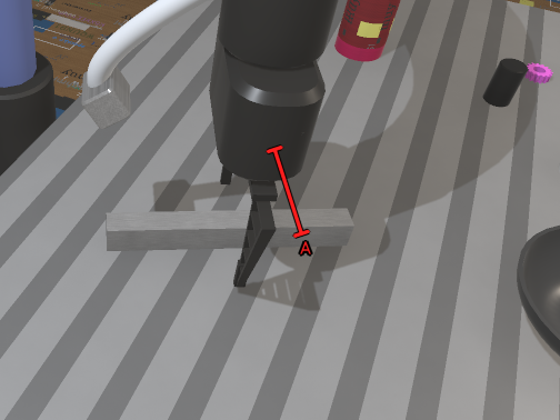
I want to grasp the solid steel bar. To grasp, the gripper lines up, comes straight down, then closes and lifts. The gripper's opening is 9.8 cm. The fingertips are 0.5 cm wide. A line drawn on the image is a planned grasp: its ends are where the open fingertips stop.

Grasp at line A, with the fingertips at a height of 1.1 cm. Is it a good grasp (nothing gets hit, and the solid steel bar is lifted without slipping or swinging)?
No
